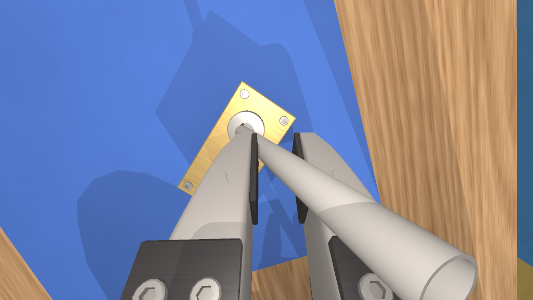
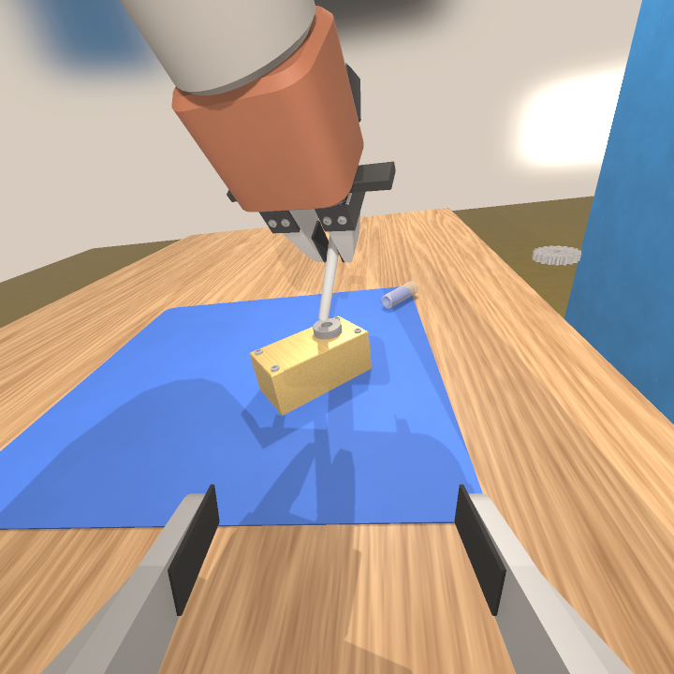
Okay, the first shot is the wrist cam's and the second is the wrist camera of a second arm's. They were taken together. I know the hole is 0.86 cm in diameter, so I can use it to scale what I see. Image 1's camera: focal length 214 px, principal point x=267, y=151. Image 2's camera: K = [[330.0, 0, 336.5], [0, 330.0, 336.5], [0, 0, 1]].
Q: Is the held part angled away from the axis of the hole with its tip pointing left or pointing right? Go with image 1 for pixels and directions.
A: Left
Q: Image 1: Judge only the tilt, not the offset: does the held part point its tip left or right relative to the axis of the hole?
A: Left
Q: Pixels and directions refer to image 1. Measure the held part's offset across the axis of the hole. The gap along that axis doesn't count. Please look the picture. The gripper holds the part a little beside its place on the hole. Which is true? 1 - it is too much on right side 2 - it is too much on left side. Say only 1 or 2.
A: 2
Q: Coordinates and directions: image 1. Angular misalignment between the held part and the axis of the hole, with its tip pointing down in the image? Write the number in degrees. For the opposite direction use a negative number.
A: 0
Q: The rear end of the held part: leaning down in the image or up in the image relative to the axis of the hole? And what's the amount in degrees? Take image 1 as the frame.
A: 0 degrees
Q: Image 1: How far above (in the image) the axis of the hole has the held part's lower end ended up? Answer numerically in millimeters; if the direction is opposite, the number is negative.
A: -0.4
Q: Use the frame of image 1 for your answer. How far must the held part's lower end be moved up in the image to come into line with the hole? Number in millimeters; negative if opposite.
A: 0.4
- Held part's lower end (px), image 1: x=241, y=132
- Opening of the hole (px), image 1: x=245, y=130
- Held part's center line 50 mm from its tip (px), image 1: x=270, y=153
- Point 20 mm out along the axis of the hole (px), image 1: x=242, y=135
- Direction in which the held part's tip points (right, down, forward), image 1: [-0.30, -0.23, 0.93]
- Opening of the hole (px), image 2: x=326, y=324
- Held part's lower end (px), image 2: x=323, y=317
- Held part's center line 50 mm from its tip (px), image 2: x=333, y=253
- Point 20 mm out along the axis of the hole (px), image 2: x=322, y=299
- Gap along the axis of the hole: 5.5 mm
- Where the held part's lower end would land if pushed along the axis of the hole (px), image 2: x=324, y=324
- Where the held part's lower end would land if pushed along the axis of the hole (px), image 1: x=242, y=130
